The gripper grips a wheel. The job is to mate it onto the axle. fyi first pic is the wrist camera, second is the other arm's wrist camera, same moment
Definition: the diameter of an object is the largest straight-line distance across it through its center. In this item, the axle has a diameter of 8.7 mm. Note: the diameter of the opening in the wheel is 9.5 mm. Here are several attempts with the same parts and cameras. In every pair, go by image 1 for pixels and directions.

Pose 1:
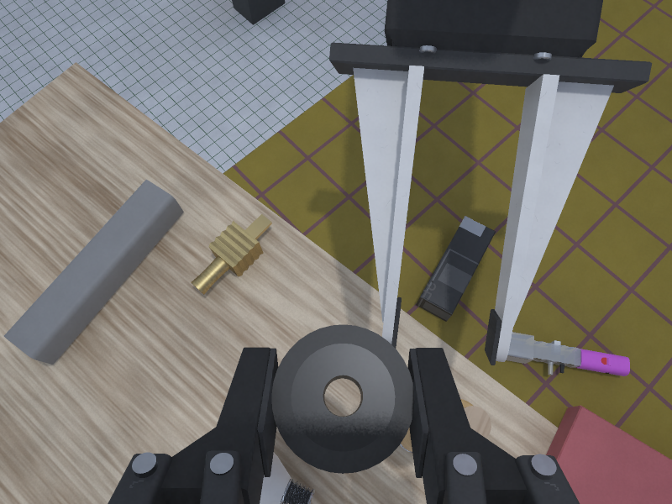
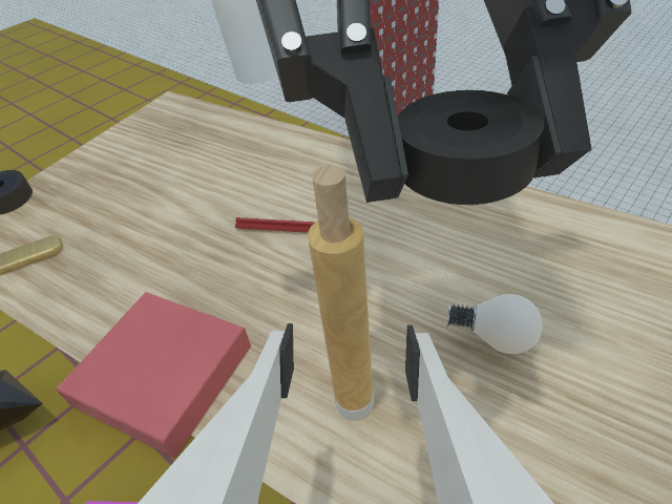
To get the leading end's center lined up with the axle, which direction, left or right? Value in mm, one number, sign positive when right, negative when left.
34
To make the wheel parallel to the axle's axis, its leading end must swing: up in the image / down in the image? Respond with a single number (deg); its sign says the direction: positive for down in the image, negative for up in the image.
4
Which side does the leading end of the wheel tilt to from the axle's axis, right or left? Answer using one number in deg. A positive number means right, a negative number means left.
0

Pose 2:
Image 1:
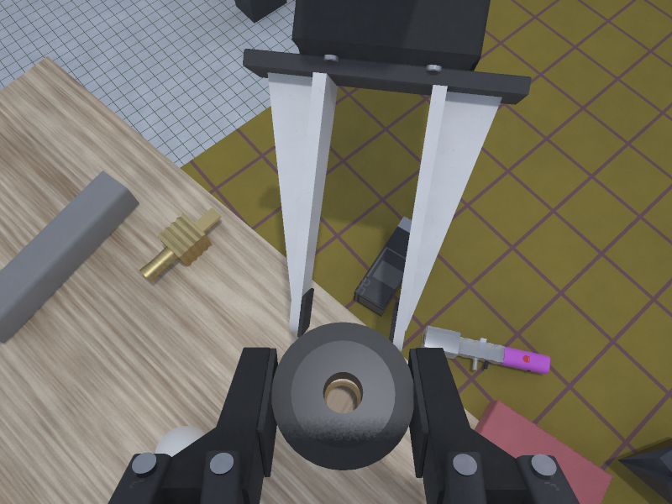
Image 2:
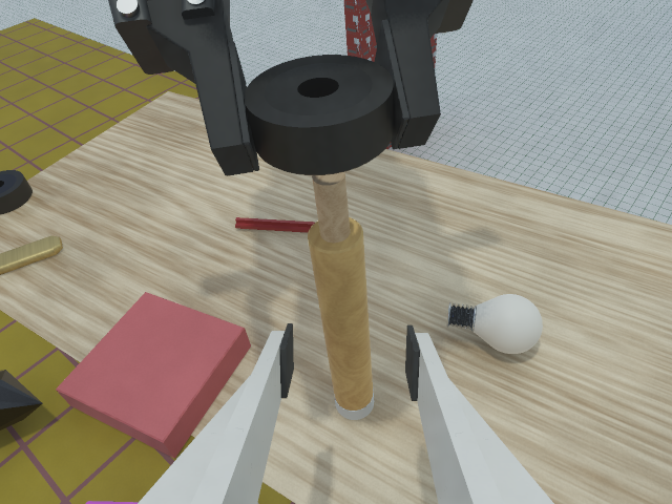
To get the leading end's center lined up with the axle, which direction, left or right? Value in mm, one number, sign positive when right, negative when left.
0
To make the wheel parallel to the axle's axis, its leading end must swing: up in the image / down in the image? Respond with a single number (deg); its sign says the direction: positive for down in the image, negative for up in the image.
0
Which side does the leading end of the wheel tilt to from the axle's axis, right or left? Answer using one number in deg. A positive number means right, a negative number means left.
0
